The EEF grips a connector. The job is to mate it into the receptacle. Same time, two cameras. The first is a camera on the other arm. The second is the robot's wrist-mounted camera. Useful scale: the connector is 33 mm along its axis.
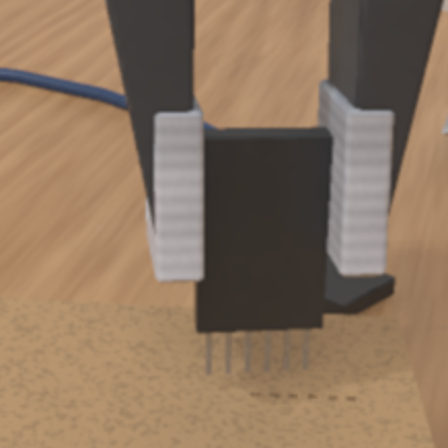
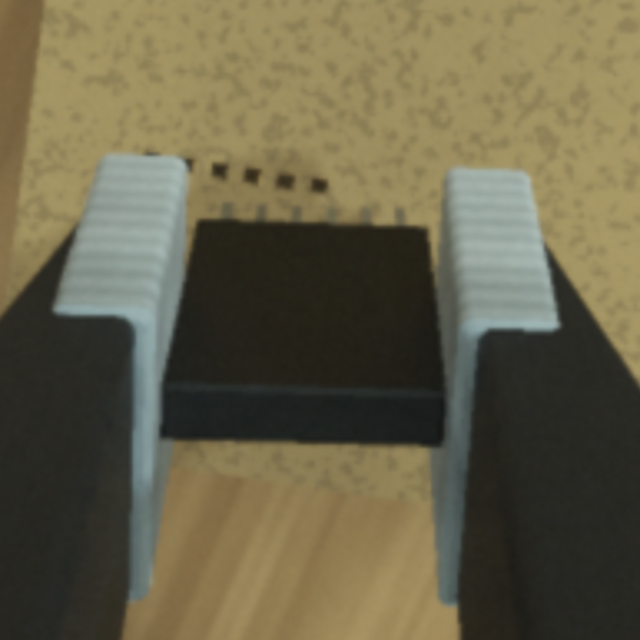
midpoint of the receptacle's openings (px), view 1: (303, 395)
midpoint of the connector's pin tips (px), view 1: (257, 371)
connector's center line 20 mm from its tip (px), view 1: (261, 229)
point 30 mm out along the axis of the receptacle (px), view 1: (325, 181)
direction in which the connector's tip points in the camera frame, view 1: [-0.05, 0.90, 0.44]
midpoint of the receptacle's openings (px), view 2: (234, 174)
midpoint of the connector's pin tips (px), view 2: (314, 210)
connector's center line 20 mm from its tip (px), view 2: (308, 324)
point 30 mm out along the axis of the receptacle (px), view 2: (182, 341)
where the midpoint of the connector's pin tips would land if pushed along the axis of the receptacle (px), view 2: (316, 197)
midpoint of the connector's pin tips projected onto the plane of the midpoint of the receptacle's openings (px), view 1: (255, 390)
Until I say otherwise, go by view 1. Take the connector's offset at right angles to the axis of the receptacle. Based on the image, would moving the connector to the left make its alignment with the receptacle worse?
Yes
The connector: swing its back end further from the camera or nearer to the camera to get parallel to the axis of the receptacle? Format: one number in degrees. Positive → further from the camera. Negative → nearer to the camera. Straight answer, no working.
0.2
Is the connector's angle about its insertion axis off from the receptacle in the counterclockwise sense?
Yes.
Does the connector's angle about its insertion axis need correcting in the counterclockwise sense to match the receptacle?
No.
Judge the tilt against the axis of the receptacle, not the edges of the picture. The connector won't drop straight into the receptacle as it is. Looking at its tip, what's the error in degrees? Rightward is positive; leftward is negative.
+2.6°
